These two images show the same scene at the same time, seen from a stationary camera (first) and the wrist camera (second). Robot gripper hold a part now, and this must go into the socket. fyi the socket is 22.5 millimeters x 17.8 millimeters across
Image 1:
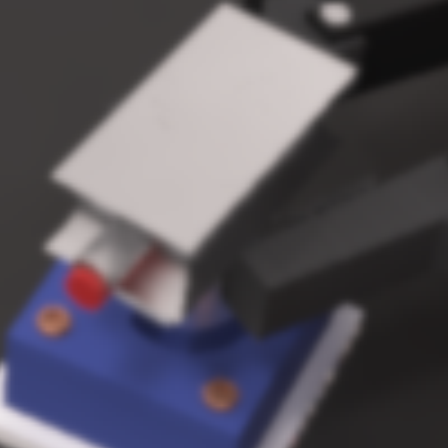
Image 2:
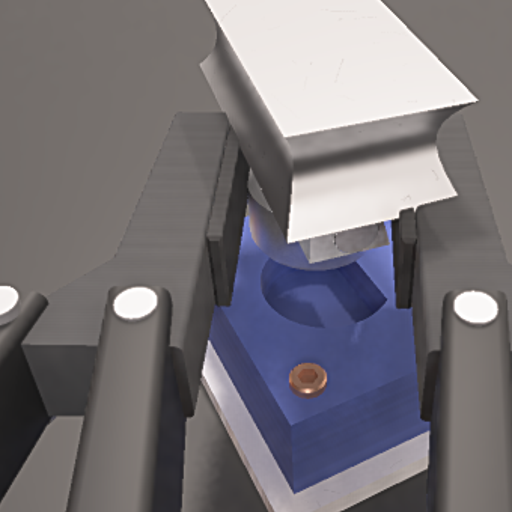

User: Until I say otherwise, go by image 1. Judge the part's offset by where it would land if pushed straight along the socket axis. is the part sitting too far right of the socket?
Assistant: no

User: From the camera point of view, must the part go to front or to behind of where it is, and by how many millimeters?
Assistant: To behind, 3.5 mm

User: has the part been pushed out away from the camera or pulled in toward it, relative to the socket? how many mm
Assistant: pulled in toward the camera, 3.5 mm

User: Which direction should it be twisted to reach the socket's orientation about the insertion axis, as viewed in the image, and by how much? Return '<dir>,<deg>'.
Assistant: counterclockwise,8
